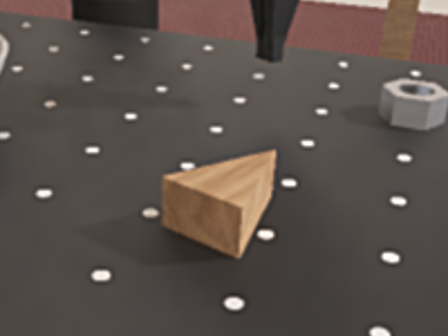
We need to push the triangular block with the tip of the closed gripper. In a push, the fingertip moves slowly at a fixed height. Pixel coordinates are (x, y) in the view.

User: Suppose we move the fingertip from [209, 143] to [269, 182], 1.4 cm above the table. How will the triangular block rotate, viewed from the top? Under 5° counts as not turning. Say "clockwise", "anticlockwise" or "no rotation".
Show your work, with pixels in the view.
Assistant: In the view, it goes mostly right.
The center of mass is at [226, 201].
The push's line passes above the center of mass.
Pushing right, above the center of mass, turns it clockwise.
Answer: clockwise
